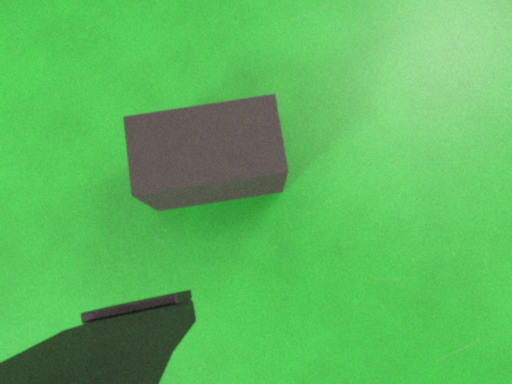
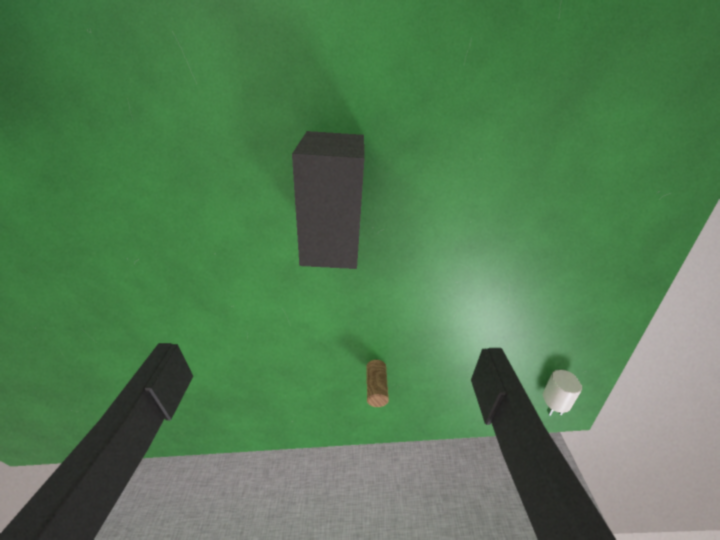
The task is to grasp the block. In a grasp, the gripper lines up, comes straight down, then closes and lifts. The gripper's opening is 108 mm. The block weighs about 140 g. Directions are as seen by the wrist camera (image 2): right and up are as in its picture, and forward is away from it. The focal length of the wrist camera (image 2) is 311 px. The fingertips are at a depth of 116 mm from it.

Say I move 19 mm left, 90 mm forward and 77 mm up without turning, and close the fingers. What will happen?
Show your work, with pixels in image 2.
Open fingertips: [234, 204] and [397, 206]
Their height above the table: 31 mm
Way in: clear.
The fingers overlap it by 23 mm from their tips.
Width at the pads: 38 mm
Once gripped, the pads press on it head-on.
Weight: about 140 g
Center of mass: [331, 200], 3 mm horizontally from the middle of where it's gripped
The pads can hold that.
Answer: It's held firmly, and lifts cleanly.
